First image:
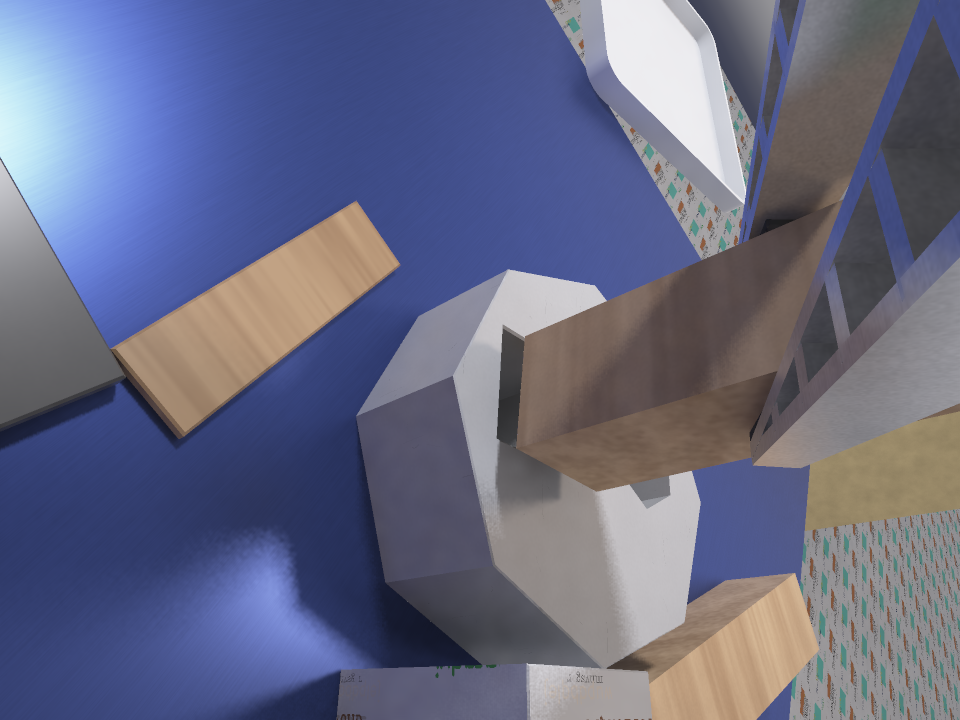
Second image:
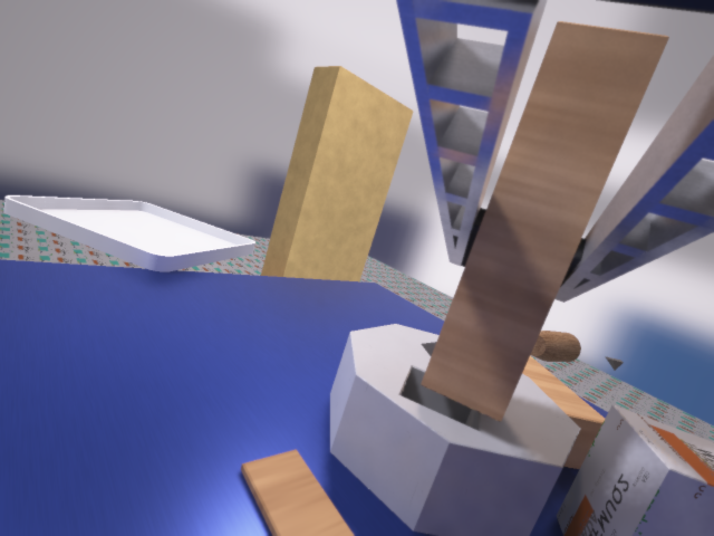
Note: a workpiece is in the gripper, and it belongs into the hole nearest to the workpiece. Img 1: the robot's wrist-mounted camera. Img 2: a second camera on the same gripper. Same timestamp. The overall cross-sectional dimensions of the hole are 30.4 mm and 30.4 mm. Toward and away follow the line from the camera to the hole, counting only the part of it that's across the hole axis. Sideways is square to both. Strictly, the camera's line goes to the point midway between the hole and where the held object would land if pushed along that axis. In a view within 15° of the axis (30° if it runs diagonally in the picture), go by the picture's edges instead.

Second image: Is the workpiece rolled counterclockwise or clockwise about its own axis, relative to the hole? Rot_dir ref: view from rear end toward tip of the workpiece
Clockwise
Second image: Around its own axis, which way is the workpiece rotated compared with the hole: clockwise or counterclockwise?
Clockwise
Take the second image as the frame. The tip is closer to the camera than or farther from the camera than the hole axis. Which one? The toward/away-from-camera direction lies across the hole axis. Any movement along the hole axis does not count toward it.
Closer
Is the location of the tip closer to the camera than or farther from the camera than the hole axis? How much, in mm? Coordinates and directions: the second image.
0.7 mm closer
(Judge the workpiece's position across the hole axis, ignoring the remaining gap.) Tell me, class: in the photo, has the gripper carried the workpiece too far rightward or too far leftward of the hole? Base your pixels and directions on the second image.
It has carried it too far rightward.
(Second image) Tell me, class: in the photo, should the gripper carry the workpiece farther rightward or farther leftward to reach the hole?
It should carry it farther leftward.
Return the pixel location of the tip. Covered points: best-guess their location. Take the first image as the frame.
(559, 415)
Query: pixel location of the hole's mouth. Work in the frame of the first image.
(541, 401)
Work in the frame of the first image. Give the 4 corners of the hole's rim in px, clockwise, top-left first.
(504, 327), (577, 372), (578, 475), (498, 437)
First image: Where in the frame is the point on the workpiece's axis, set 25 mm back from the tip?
(647, 386)
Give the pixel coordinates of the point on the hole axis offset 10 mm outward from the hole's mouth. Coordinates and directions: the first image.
(572, 391)
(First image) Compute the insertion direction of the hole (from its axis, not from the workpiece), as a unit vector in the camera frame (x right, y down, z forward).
[-0.71, 0.30, 0.63]
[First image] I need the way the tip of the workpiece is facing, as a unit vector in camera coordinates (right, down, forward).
[-0.71, 0.30, 0.63]
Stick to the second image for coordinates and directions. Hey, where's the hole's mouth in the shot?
(441, 394)
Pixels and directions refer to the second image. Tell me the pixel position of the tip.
(462, 387)
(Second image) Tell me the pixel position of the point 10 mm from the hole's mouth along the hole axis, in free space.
(450, 372)
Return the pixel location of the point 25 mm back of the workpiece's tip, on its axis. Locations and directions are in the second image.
(484, 331)
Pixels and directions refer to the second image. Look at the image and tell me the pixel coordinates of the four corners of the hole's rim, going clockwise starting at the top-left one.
(412, 365), (477, 393), (479, 430), (400, 394)
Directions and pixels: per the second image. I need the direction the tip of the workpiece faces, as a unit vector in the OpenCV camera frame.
[-0.29, 0.93, 0.20]
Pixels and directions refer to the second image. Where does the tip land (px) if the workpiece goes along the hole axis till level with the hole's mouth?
(456, 402)
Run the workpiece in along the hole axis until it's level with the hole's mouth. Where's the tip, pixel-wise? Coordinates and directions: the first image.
(537, 421)
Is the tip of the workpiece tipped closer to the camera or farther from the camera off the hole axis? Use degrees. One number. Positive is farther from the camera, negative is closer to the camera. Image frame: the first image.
0
